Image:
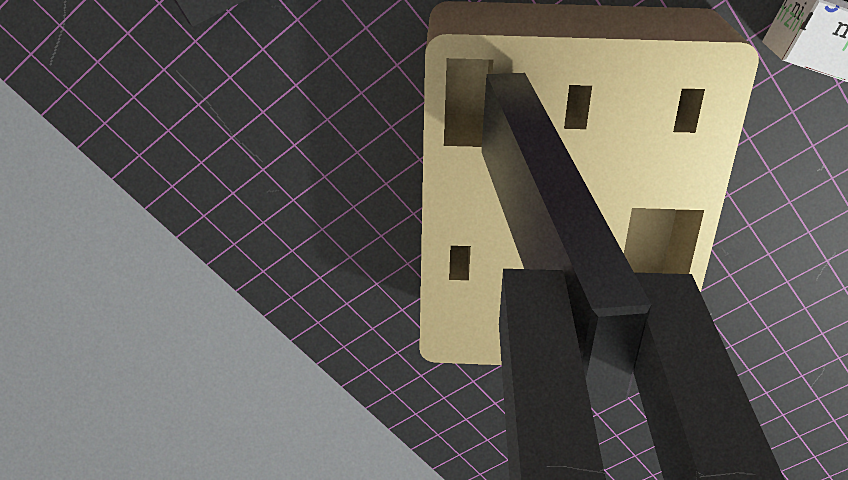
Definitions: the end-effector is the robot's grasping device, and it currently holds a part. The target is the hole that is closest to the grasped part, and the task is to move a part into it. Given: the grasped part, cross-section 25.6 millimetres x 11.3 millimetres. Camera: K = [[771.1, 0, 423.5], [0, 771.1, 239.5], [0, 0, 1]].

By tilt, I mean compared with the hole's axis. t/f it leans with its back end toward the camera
false

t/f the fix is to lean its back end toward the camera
true

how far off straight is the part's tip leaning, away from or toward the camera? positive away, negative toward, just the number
-6°

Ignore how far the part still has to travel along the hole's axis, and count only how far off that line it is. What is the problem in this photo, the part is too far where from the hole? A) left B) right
B

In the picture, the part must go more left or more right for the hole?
More left

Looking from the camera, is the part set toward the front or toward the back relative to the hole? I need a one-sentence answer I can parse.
It is set toward the back.

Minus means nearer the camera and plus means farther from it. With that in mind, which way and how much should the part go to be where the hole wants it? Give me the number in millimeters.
-2.7 mm

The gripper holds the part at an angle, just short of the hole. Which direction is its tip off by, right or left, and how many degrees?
Left, 9 degrees

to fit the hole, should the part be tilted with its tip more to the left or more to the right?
right
